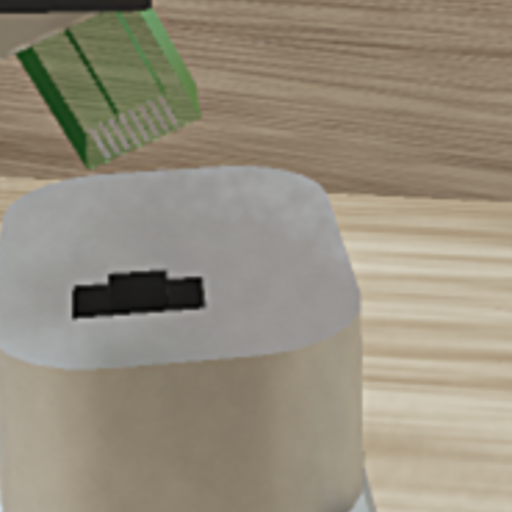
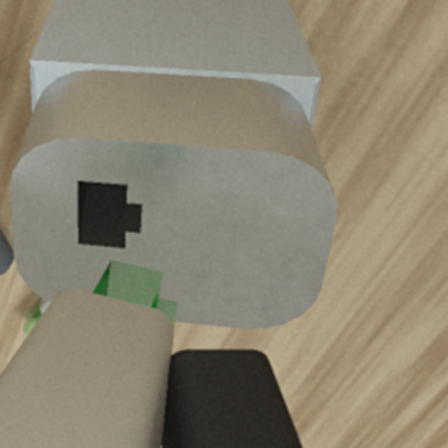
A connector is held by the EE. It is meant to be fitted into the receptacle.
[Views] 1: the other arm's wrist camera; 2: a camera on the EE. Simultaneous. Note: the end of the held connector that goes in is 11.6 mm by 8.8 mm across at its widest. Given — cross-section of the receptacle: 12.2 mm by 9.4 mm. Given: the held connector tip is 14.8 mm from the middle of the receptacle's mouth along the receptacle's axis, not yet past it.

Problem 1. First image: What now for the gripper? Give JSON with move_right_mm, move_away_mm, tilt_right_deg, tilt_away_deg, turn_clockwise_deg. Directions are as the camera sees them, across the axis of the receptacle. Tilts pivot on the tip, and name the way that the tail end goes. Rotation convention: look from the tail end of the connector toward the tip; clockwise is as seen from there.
{"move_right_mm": -1.3, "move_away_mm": -5.1, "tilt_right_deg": 25, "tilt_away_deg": 9, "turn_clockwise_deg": -2}
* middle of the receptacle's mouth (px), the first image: [138, 297]
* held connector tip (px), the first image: [144, 128]
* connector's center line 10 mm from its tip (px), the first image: [93, 44]
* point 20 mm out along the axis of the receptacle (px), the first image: [128, 94]
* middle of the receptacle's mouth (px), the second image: [101, 215]
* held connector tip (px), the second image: [131, 310]
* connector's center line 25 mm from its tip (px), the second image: [80, 439]
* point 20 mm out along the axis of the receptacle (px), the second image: [86, 335]
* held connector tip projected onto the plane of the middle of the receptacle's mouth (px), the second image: [136, 225]
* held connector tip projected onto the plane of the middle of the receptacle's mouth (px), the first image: [151, 273]
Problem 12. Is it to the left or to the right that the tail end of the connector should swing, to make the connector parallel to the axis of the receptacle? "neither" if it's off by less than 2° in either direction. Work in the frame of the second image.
right
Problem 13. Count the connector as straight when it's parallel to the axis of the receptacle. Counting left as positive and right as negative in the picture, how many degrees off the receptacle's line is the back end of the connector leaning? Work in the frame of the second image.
10°
